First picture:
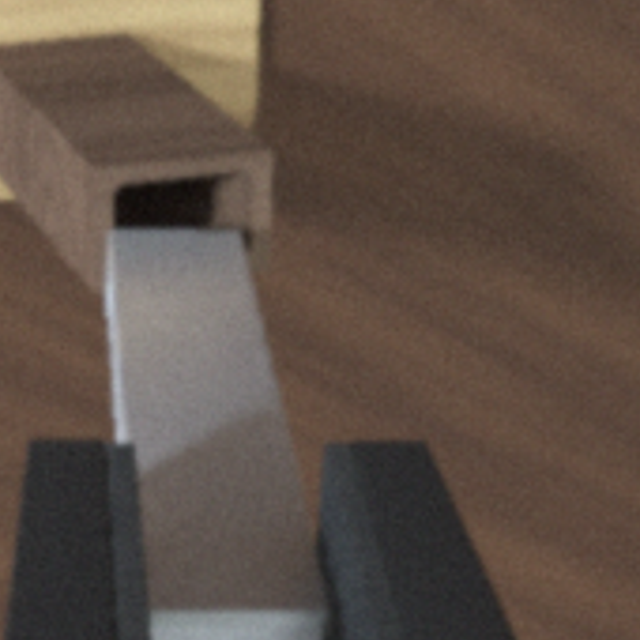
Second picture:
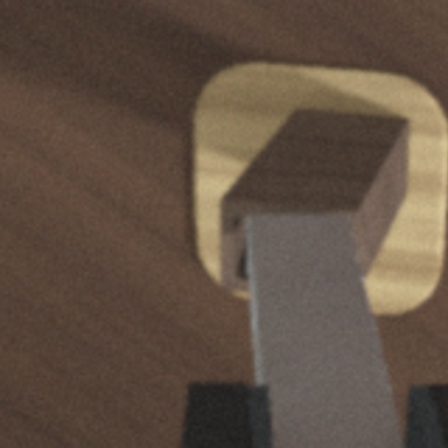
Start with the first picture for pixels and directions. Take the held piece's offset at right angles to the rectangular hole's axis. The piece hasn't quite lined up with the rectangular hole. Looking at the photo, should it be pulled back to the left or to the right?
It should be pulled back to the right.

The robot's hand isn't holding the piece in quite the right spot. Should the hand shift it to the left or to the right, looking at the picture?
It should shift it to the right.

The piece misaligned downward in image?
Yes

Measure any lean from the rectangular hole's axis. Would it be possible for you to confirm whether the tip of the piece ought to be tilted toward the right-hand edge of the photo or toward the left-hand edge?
It ought to be tilted toward the left-hand edge.
